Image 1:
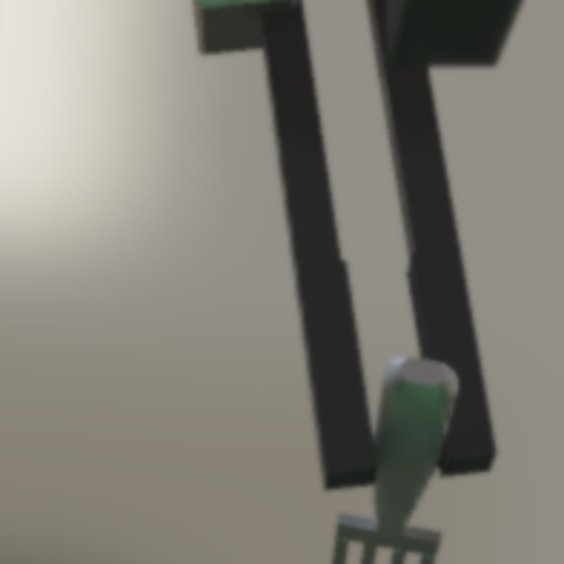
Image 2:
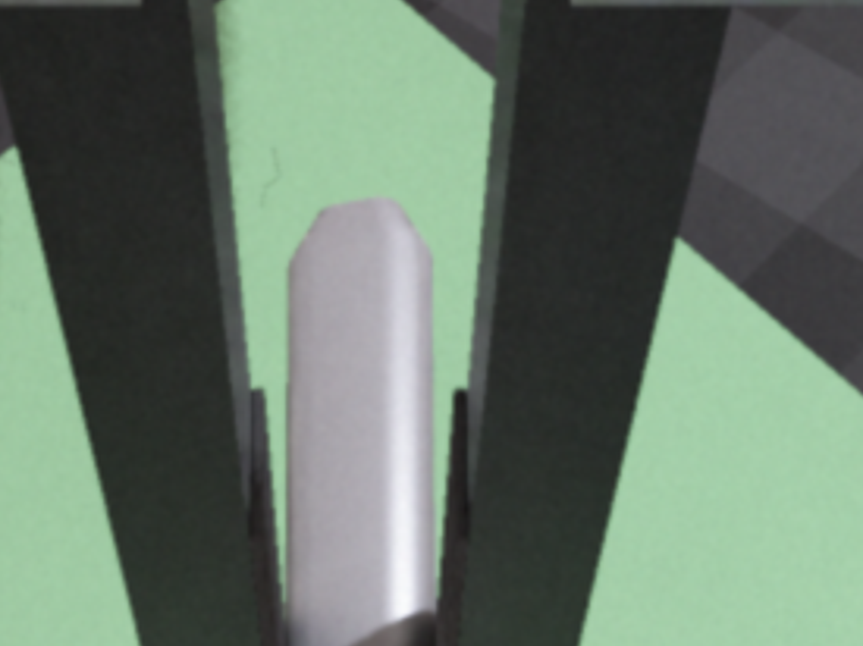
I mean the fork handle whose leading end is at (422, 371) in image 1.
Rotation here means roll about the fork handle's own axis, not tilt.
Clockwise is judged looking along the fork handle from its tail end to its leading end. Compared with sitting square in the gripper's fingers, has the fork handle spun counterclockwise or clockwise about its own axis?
counterclockwise
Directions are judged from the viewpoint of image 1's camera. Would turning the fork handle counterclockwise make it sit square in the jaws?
yes
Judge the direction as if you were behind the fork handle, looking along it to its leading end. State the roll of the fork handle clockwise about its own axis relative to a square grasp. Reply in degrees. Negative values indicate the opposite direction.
-18
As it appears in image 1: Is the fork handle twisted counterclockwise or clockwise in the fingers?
clockwise
